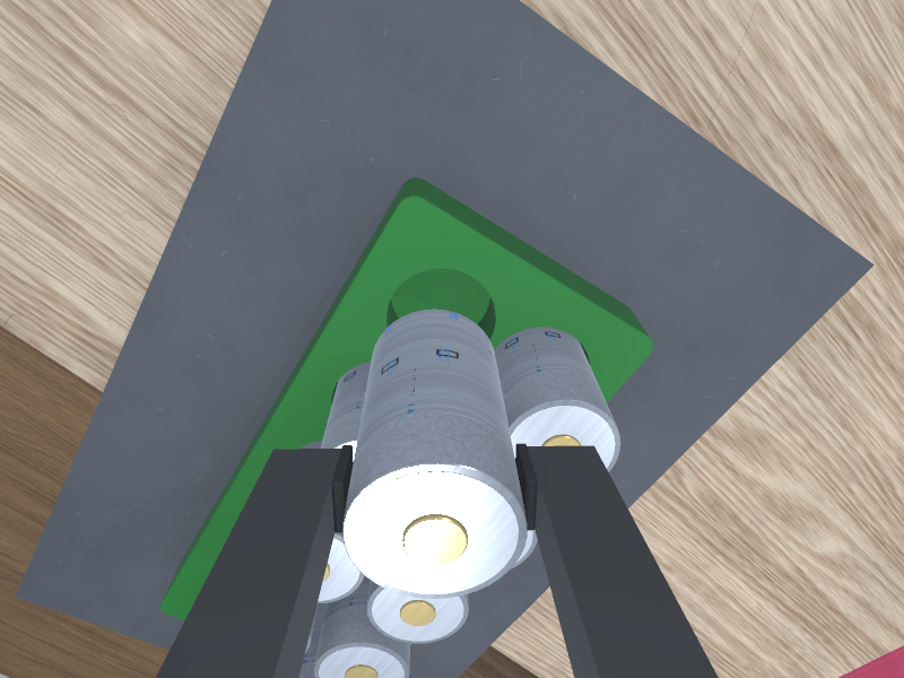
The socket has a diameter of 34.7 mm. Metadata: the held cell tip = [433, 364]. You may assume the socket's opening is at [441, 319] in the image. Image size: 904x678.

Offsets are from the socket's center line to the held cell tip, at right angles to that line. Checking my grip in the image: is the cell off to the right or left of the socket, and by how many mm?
Left, 2.3 mm
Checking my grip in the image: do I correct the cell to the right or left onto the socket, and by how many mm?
Right, 2.3 mm
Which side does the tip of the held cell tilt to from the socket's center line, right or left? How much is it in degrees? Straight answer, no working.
0.3 deg left
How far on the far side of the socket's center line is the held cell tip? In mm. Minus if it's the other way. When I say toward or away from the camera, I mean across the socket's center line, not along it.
-2.7
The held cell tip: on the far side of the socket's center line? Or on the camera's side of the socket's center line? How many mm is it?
2.7 mm to the camera's side
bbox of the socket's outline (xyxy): [386, 268, 495, 366]
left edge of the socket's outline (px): [386, 320]
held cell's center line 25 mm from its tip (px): [434, 419]
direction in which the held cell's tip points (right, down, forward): [-0.02, -0.47, 0.88]
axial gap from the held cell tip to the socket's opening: 32.9 mm
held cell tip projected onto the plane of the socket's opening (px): [433, 312]
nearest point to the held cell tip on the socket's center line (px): [442, 373]
